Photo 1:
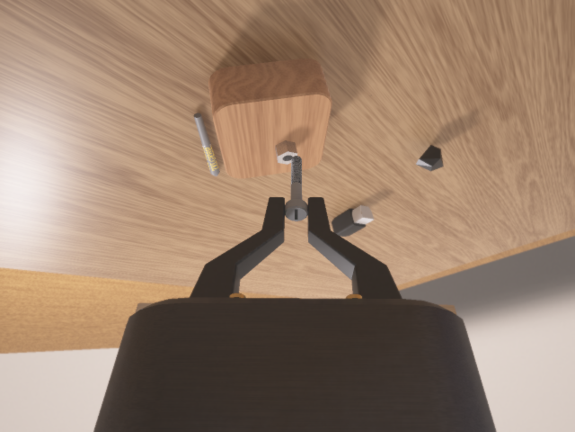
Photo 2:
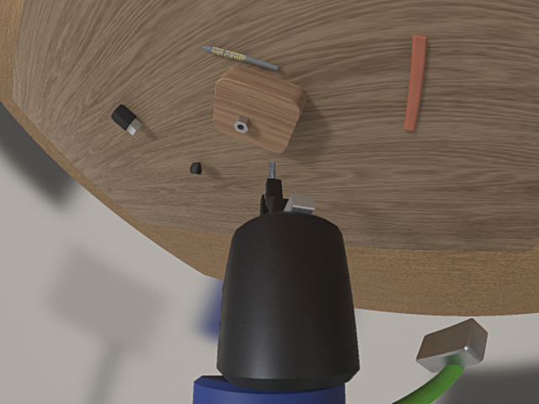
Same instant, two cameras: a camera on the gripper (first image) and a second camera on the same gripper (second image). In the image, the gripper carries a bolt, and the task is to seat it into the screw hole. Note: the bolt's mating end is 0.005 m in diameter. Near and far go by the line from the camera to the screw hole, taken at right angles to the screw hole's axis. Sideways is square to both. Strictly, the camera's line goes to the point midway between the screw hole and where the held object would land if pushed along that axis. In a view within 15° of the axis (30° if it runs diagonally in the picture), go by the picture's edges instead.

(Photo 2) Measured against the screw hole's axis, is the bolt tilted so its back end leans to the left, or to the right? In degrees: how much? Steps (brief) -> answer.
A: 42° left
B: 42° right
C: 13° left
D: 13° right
Leading end at [272, 163]
10 mm back along its center line: [272, 172]
If it were straight, that would be at [267, 173]
The difference has a component of 3.2 px to the right
At about 1.41 px/mm, that's 3.2 / 1.41 = 2.3 mm
Its back end leans asin(2.3 / 10) = 13° that way, so its leading end points to the left
Answer: D
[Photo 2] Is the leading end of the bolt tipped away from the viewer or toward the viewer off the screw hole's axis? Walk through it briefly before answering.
Leading end at [272, 163]
10 mm back along its center line: [272, 172]
If it were straight, that would be at [267, 173]
The difference has a component of 2.0 px toward the viewer
At about 0.85 px/mm, that's 2.0 / 0.85 = 2.4 mm
Its back end leans asin(2.4 / 10) = 14° that way, so its leading end points away from the viewer
Answer: Away
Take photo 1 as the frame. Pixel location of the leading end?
[296, 159]
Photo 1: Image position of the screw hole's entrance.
[287, 158]
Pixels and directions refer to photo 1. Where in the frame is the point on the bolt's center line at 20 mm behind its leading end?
[296, 190]
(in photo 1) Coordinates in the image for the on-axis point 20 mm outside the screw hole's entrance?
[294, 188]
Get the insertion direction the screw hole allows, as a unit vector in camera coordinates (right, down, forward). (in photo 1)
[-0.19, -0.90, 0.39]
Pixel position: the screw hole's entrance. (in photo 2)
[240, 127]
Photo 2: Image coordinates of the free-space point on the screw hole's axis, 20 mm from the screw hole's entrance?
[230, 143]
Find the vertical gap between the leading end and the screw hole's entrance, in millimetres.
24.0
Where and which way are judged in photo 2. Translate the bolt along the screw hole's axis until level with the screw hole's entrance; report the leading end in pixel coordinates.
[281, 141]
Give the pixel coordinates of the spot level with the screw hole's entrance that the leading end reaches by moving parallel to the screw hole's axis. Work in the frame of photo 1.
[287, 118]
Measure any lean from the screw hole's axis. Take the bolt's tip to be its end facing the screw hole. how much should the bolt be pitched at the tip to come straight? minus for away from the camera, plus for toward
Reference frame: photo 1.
+17°
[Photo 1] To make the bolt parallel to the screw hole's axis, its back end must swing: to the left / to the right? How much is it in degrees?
9° right
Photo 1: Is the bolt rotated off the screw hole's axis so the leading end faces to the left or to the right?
Right
